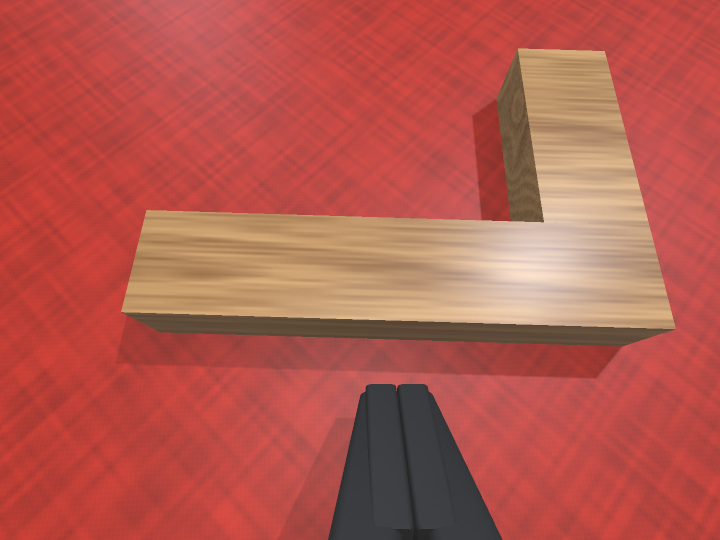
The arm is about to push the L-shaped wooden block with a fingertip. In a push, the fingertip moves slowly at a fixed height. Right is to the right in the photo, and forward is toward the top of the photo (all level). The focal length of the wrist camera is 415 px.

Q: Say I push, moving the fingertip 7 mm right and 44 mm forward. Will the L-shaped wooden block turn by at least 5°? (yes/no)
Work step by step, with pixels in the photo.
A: The push goes from [395, 396] to [417, 232].
In the photo, it goes mostly up.
The center of mass is at [452, 235]. Projected to the push's height, it's at [455, 230].
The push's line passes left of the center of mass.
Pushing up, left of the center of mass, turns it clockwise.
Answer: yes

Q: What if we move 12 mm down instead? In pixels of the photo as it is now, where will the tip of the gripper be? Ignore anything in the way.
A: [391, 400]

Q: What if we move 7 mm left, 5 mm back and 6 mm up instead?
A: [370, 419]

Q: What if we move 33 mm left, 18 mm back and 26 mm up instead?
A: [215, 493]

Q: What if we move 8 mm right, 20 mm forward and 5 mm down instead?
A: [420, 320]

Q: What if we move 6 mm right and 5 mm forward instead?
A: [418, 375]

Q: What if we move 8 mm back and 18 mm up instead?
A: [405, 428]
